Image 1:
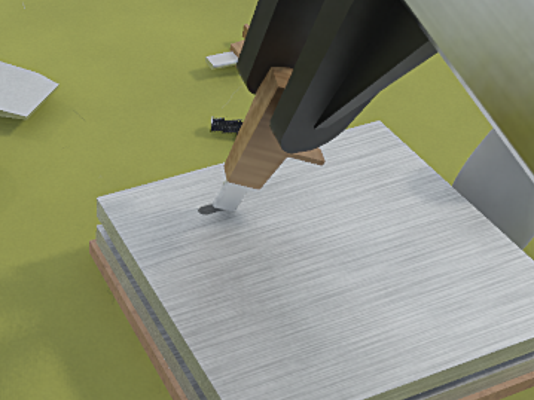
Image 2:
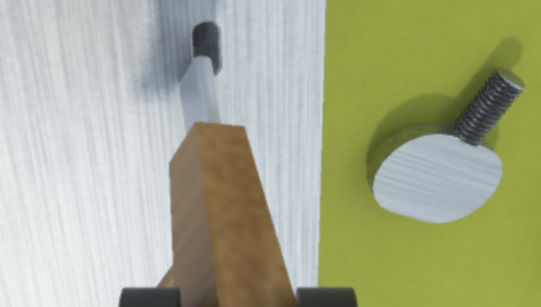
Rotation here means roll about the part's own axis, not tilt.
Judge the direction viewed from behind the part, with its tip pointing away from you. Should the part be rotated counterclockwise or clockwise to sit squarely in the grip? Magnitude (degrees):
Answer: 22 degrees counterclockwise
